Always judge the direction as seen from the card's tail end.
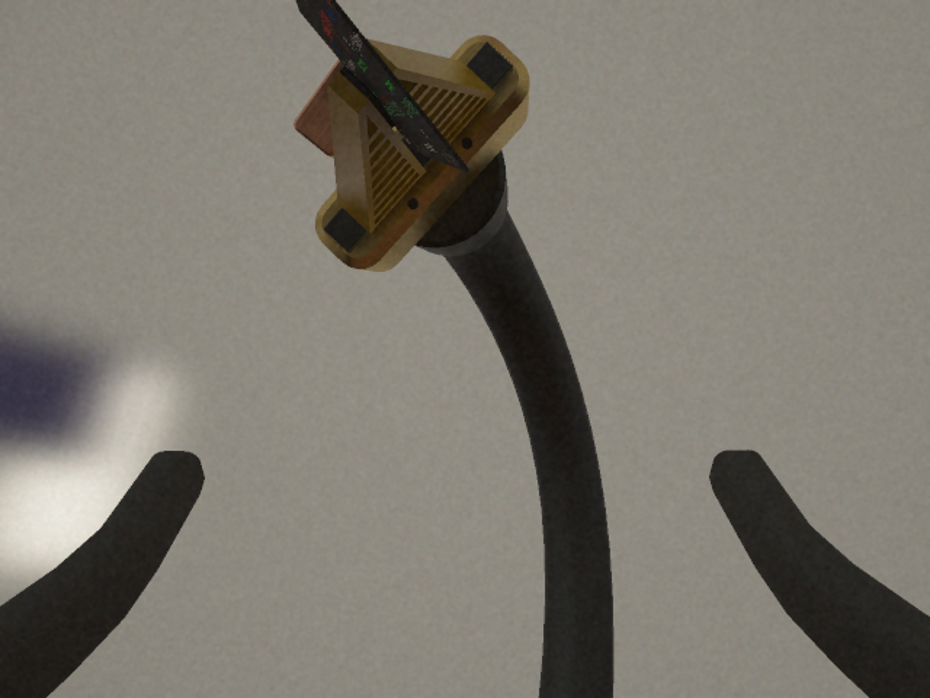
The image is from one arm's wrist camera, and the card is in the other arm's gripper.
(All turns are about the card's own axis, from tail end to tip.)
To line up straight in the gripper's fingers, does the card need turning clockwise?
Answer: Yes
